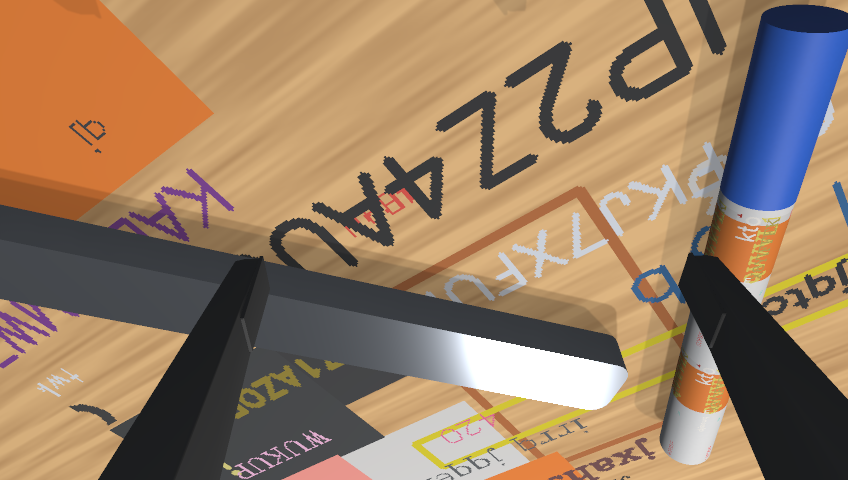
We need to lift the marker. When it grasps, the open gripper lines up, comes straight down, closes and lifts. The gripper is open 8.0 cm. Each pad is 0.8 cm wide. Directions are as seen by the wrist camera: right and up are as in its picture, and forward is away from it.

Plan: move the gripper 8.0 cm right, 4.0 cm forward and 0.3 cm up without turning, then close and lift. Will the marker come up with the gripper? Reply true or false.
true
